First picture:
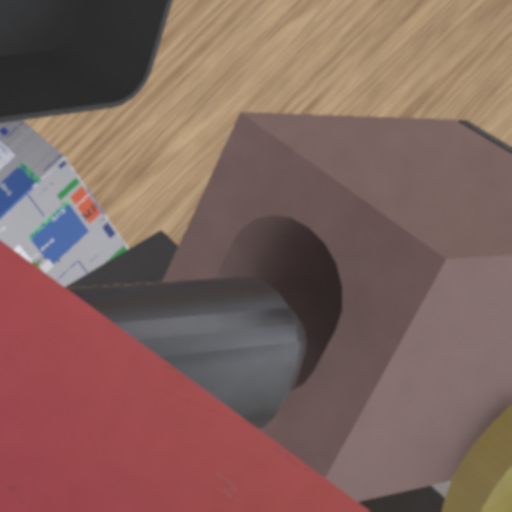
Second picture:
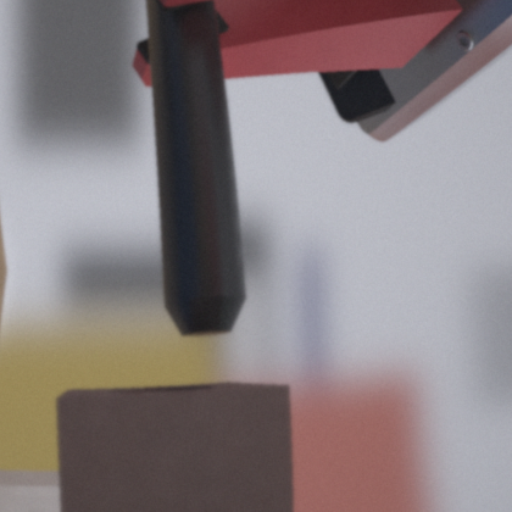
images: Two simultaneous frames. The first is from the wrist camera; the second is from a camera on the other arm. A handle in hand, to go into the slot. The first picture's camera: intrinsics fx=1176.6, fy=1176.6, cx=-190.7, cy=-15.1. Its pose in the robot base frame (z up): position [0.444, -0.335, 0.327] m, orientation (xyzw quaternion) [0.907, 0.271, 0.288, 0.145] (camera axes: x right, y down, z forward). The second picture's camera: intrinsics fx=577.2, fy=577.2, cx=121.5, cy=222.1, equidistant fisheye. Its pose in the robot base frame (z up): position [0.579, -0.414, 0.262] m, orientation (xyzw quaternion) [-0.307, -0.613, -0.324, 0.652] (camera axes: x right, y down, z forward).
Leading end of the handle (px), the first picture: (275, 349)
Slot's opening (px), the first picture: (271, 303)
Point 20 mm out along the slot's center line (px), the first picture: (117, 317)
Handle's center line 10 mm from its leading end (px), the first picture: (196, 358)
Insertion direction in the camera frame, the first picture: [0.86, 0.08, 0.50]
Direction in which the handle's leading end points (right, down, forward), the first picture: [0.86, 0.08, 0.50]
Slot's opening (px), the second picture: (160, 389)
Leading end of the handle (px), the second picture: (206, 334)
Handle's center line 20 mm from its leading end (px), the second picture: (196, 183)
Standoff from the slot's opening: 6.6 mm
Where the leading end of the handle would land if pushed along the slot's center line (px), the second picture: (208, 386)
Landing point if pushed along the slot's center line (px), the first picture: (324, 343)
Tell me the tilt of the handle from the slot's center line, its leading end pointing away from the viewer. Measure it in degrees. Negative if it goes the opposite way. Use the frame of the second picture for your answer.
0
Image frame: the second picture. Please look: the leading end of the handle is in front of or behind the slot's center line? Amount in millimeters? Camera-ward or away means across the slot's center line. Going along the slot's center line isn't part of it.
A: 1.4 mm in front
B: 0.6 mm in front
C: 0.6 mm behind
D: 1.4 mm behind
D
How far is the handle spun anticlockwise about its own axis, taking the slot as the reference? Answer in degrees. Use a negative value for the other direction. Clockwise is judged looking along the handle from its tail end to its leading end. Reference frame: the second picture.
10
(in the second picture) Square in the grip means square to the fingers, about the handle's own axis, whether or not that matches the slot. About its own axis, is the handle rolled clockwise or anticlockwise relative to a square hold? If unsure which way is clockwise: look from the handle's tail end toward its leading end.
Anticlockwise
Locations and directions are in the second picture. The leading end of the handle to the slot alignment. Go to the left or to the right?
Left
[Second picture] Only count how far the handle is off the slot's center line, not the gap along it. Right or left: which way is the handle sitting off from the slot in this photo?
right
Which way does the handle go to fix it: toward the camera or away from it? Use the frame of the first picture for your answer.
Away from the camera, 4.8 mm.
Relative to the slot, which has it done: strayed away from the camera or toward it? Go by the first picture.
toward
